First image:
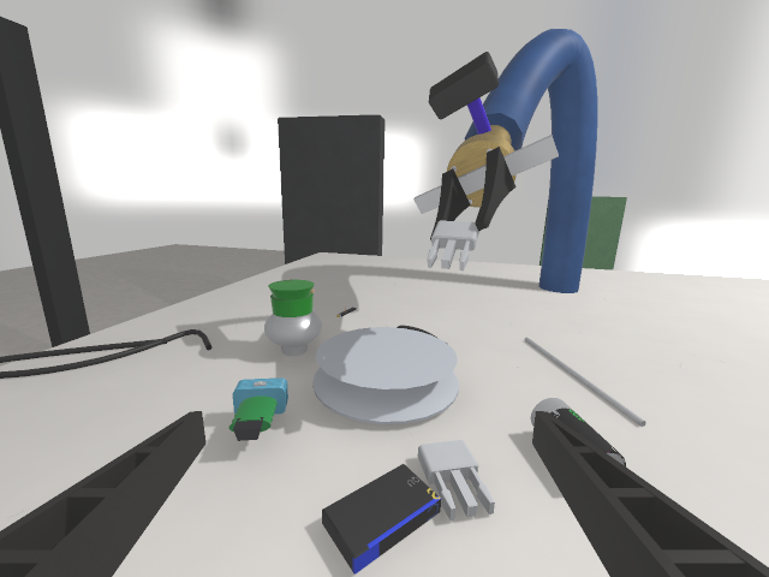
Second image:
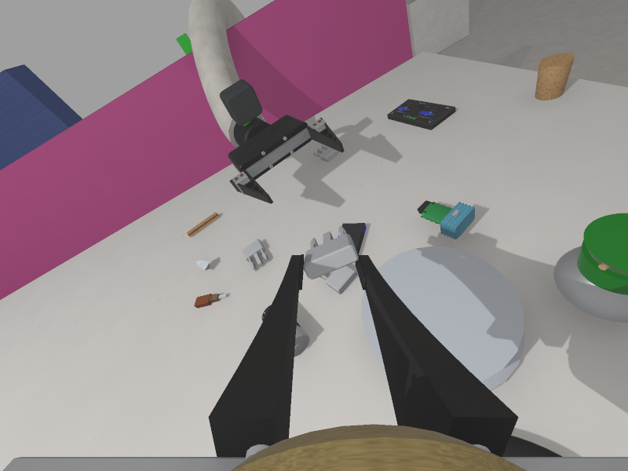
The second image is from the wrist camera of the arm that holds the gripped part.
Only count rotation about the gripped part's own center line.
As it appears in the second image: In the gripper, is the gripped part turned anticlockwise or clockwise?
anticlockwise

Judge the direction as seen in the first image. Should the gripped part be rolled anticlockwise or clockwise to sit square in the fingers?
anticlockwise

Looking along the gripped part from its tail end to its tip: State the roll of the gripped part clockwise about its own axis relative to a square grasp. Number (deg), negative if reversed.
-25

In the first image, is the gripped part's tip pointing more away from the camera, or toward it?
toward
